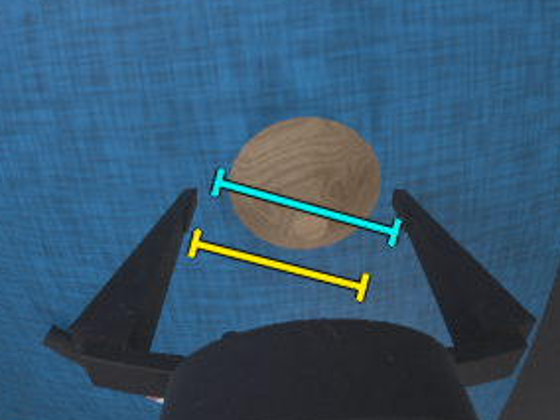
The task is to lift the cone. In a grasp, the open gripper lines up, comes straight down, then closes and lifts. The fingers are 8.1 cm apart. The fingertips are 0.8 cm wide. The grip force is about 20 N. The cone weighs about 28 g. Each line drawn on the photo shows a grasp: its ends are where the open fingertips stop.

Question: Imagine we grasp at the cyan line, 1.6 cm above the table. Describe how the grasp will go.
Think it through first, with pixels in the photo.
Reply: Open fingertips: [218, 182] and [394, 232]
Way in: clear.
The fingers overlap it by 1.5 cm from their tips.
They meet a corner or a slope.
That's too steep for friction to hold.
Answer: It slips out of the fingers as they lift.
